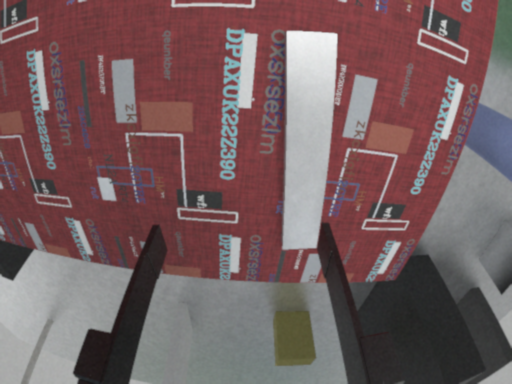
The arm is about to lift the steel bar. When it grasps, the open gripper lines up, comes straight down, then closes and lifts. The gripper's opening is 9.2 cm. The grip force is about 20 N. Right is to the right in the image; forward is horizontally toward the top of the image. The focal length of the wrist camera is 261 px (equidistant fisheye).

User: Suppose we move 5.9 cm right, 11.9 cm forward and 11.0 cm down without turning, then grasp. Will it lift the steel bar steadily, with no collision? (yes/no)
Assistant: no
